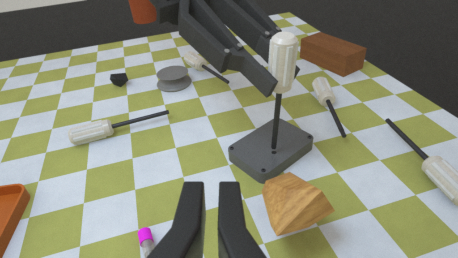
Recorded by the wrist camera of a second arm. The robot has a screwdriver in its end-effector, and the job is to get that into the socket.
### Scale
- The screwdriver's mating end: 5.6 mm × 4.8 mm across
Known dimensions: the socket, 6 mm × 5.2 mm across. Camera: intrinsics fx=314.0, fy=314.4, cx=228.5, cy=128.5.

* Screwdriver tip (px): (273, 147)
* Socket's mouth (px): (274, 152)
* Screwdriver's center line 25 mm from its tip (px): (275, 130)
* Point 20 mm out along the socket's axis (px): (274, 137)
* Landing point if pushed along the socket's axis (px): (273, 152)
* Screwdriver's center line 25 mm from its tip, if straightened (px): (274, 129)
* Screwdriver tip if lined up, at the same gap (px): (274, 147)
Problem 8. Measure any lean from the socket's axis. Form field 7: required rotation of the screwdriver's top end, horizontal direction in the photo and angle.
Left, 3°
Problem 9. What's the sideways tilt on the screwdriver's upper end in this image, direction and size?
Right, 3°
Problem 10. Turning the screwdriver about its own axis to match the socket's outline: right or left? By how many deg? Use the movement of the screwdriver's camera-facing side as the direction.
Hard to tell from this view: somewhere between 42° left and 26° right. I'd look again from closer, or from another side.
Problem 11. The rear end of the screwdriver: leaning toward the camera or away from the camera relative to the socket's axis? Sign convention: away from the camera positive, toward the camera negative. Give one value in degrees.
-3
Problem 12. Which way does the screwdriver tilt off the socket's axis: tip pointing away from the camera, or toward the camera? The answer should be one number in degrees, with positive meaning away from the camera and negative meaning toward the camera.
3
